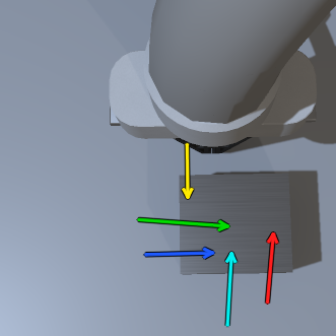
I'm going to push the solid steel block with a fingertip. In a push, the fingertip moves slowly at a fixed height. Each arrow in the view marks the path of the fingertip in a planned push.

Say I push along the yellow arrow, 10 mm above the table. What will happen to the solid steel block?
It slides, and turns counterclockwise by about 10° (seen from above).
